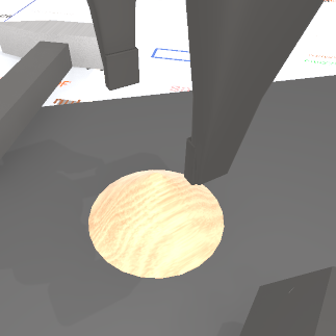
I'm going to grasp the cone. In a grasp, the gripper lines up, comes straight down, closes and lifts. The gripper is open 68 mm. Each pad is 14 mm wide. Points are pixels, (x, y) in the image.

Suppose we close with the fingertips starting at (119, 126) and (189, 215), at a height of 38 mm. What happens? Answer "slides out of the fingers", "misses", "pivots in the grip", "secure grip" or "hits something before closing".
misses
